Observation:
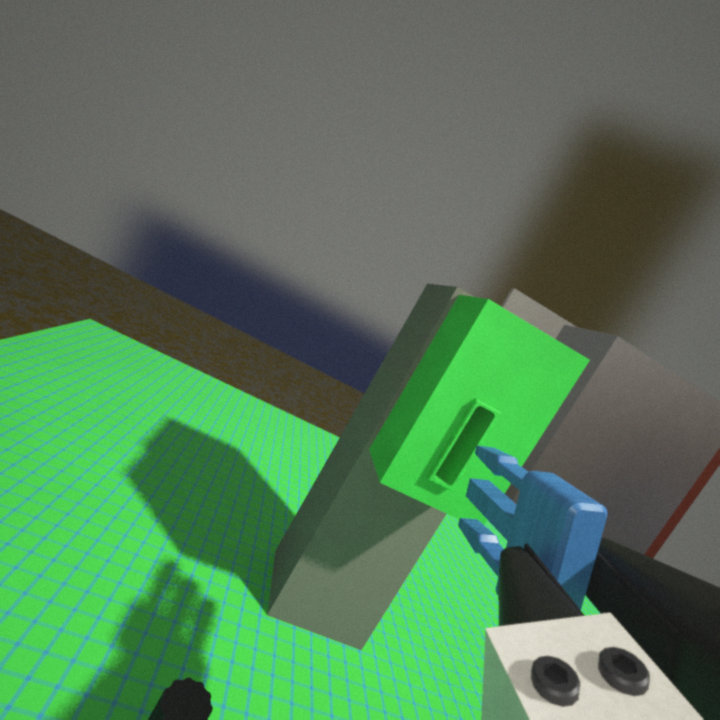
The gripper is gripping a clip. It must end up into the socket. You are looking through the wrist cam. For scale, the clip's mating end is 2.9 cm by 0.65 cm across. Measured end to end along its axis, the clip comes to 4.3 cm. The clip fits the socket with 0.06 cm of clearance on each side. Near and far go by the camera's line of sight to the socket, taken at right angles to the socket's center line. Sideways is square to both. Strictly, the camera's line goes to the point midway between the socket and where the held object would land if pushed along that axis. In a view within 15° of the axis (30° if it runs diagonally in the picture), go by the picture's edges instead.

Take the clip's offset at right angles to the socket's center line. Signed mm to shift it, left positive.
-5 mm
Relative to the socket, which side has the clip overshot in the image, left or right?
Left
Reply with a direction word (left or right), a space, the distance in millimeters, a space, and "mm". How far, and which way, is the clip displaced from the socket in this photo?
left 5 mm
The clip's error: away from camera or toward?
Away from the camera.
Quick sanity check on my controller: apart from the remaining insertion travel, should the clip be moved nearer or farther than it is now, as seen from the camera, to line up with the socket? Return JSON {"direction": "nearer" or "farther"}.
{"direction": "nearer"}
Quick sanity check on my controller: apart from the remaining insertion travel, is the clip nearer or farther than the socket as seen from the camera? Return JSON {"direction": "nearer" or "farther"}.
{"direction": "farther"}
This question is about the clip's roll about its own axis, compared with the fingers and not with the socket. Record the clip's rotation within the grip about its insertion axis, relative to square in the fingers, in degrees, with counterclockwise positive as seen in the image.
-13°
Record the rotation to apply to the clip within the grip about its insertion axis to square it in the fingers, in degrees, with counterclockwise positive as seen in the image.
+13°
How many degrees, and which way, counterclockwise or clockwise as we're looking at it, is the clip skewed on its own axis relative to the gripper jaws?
13 degrees clockwise
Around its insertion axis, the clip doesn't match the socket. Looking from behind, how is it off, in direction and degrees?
Counter-clockwise by 18°
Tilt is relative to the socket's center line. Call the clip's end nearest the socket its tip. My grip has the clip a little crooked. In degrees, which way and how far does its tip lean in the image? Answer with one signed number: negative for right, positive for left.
5°
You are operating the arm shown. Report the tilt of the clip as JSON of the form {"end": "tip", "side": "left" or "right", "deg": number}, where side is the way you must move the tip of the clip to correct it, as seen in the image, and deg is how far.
{"end": "tip", "side": "right", "deg": 5}
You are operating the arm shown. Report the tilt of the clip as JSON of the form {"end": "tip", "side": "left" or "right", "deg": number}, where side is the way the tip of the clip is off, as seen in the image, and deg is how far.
{"end": "tip", "side": "left", "deg": 5}
